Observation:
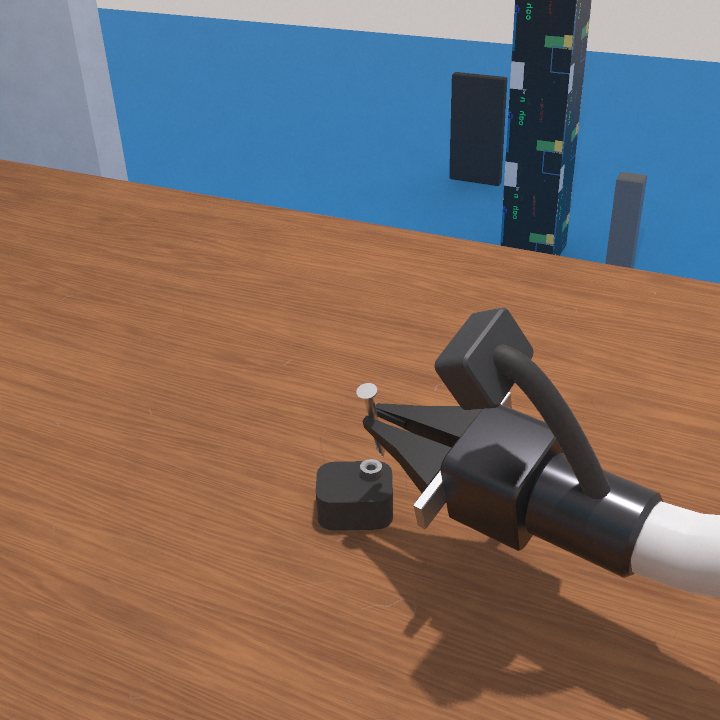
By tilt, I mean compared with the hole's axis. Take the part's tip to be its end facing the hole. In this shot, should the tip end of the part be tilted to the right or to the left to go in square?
It should be tilted to the left.
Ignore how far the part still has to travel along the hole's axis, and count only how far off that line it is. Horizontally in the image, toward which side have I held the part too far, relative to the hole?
The right.
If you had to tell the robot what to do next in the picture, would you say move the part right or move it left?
I'd say move it left.
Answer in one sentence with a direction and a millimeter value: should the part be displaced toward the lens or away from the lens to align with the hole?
It should be displaced 6.9 mm away from the lens.
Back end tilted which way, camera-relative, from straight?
Toward the camera.
